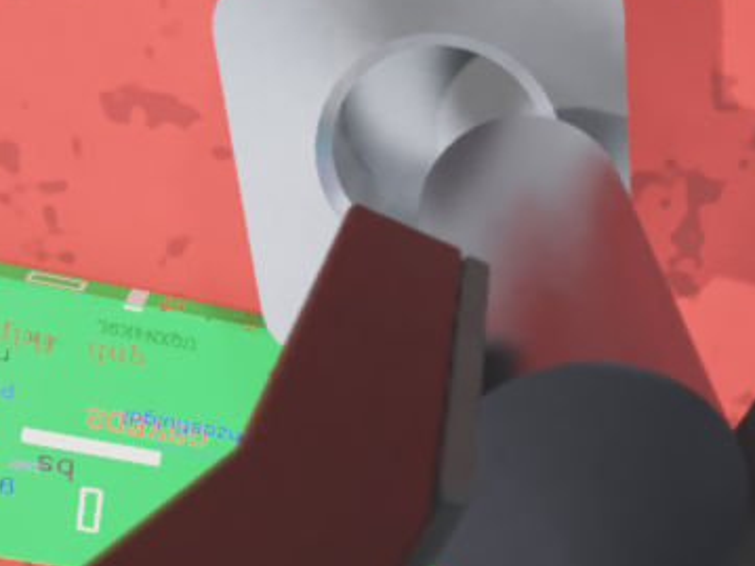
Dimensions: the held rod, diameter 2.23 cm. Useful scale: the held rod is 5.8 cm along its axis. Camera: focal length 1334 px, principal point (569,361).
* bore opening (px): (439,156)
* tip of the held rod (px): (523,217)
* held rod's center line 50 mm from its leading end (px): (573,449)
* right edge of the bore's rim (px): (546,155)
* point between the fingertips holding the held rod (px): (563,434)
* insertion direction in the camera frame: [-0.07, -0.45, 0.89]
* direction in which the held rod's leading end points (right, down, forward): [-0.10, -0.43, 0.90]

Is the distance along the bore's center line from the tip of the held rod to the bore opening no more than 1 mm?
no
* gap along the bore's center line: 8.7 mm
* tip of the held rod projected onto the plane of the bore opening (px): (520,190)
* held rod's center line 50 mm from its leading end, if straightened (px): (548,461)

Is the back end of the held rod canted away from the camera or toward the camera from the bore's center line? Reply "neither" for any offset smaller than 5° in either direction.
neither

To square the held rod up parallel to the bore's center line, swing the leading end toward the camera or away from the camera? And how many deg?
toward, 1.1°

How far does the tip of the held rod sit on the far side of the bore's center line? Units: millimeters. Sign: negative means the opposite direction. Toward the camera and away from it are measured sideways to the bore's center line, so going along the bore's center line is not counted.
4.1

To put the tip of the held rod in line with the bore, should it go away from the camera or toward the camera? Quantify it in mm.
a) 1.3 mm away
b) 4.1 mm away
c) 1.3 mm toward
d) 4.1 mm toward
d
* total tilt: 2.3°
